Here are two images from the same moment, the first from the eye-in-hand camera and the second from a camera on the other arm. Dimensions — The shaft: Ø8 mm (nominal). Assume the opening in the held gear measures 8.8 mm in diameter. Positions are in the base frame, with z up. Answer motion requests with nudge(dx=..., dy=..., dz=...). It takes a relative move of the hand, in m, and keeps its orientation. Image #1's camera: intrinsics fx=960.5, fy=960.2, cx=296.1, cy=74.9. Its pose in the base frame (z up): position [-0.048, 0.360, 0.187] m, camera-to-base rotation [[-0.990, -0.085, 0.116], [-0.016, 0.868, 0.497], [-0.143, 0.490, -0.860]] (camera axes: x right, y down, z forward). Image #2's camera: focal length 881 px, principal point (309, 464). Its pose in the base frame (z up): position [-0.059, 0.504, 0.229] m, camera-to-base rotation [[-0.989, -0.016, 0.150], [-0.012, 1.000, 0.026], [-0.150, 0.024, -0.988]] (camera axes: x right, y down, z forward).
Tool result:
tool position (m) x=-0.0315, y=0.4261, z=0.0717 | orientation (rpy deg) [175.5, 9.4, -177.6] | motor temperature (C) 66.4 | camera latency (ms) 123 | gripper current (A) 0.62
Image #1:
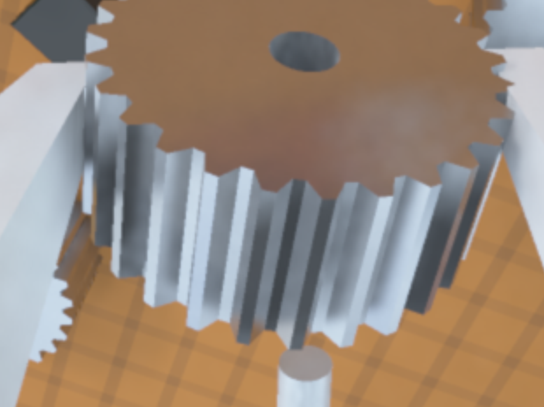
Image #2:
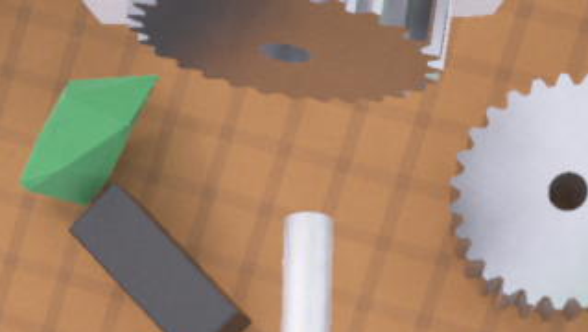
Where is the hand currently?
x=-0.0315, y=0.4261, z=0.0717
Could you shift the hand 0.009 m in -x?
nudge(dx=-0.0090, dy=0.0000, dz=0.0000)
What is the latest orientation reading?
[175.5, 9.4, -177.6]
